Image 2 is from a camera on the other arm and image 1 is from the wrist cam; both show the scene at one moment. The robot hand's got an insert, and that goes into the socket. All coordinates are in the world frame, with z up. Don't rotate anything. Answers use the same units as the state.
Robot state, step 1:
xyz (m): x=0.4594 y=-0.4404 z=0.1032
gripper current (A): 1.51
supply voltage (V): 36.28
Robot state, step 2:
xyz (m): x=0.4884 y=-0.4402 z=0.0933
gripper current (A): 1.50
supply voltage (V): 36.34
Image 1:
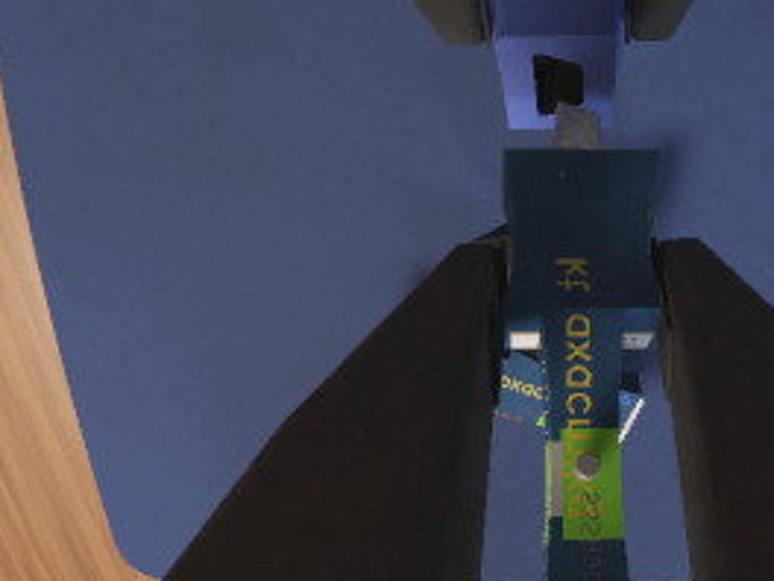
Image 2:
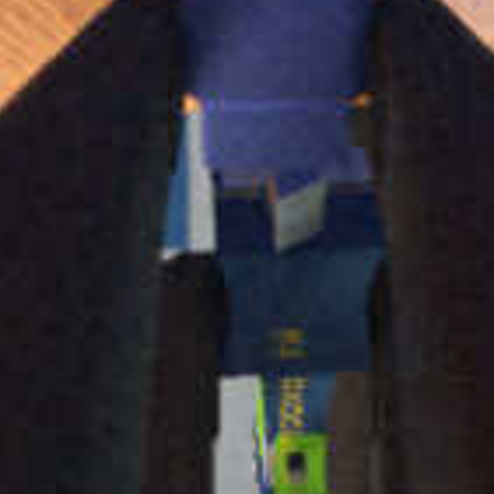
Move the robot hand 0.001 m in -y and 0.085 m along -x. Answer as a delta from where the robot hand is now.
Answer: x=-0.0850 y=-0.0010 z=0.0000
